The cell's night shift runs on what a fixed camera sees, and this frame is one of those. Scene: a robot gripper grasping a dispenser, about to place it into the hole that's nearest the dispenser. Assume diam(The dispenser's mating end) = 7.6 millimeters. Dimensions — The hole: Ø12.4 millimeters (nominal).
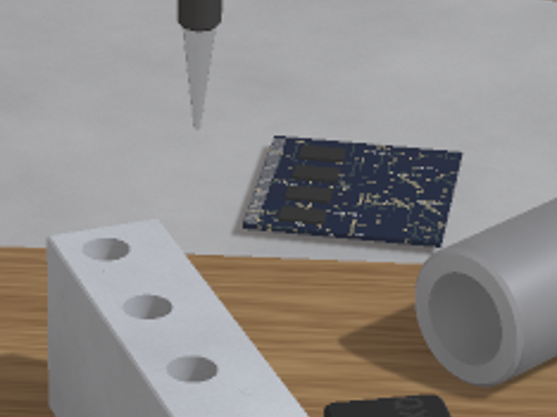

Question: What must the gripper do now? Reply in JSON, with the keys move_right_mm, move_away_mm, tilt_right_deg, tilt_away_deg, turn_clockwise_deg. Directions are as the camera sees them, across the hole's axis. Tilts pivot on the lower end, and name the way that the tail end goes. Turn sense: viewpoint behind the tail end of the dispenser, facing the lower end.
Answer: {"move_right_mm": 0.1, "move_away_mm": 0.7, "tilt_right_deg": 0, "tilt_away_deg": 0, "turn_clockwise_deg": 0}
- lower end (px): (196, 128)
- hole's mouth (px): (192, 369)
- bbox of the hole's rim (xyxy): [165, 355, 218, 382]
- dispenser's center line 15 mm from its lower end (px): (198, 66)
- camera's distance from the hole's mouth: 66.6 cm
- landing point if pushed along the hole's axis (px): (191, 370)
